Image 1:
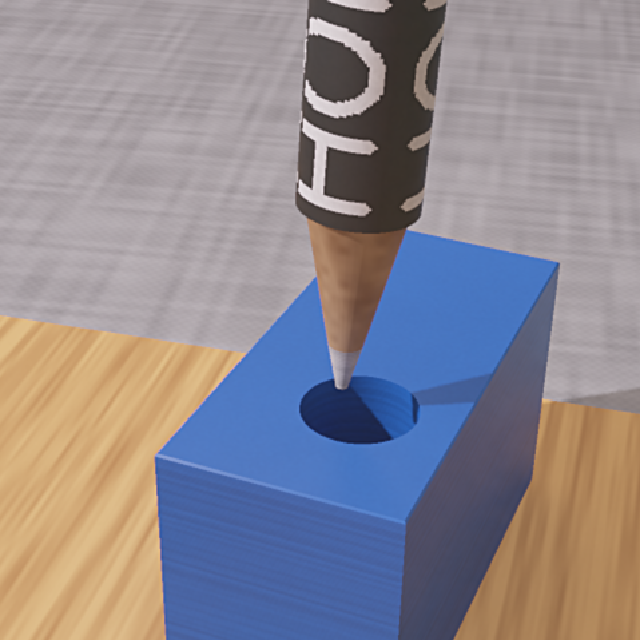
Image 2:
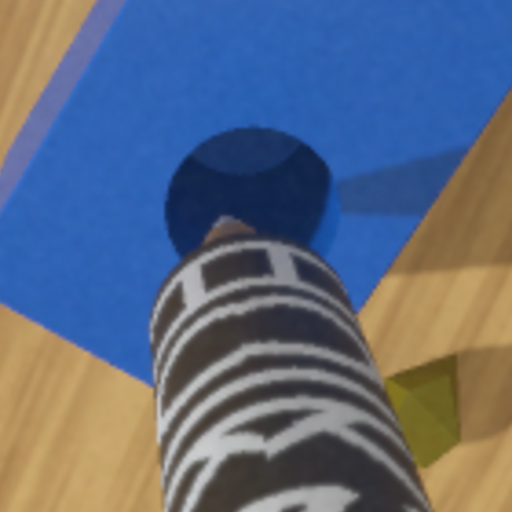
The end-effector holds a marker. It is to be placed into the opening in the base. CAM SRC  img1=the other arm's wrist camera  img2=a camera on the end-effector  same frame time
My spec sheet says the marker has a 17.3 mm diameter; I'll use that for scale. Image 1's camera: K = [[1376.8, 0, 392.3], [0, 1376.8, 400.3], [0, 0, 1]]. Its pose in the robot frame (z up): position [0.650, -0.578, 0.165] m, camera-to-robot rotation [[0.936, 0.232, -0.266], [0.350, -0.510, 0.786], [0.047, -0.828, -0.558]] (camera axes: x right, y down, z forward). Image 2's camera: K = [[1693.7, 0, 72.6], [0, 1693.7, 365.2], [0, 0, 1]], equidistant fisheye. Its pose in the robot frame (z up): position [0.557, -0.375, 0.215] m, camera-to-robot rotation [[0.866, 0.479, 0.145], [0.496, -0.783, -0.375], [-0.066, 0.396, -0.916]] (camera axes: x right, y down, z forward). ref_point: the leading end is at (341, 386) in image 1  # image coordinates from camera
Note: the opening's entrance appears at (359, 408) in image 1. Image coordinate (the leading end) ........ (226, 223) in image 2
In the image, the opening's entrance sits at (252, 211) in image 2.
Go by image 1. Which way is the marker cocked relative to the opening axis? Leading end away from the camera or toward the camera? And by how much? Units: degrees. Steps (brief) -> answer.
Leading end at (341, 386)
50 mm back along its center line: (372, 56)
If it were straight, that would be at (352, 58)
The difference has a component of 3.3 px away from the camera
At about 2.76 px/mm, that's 3.3 / 2.76 = 1.2 mm
Its back end leans asin(1.2 / 50) = 1° that way, so its leading end points toward the camera
Answer: Toward, 1°
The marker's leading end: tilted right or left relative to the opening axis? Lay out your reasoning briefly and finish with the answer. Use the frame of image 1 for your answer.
Leading end at (341, 386)
50 mm back along its center line: (372, 56)
If it were straight, that would be at (352, 58)
The difference has a component of 20.3 px right
At about 7.84 px/mm, that's 20.3 / 7.84 = 2.6 mm
Its back end leans asin(2.6 / 50) = 3° that way, so its leading end points left
Answer: Left
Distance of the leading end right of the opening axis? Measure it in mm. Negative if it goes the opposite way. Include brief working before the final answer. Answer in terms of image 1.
Leading end at (341, 386), opening at (359, 408)
Gap along the axis ≈ 4.2 mm
Pushed straight in, it lands at (341, 409)
Its miss has a component of 18.7 px left
Scale that way ≈ 6.7 px/mm
Offset = 18.7 / 6.7 = 2.8 mm
Answer: -2.8
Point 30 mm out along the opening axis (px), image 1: (367, 228)
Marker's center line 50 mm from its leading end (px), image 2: (276, 433)
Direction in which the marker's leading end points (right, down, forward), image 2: [0.01, -0.38, 0.92]
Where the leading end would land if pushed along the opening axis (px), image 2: (225, 210)
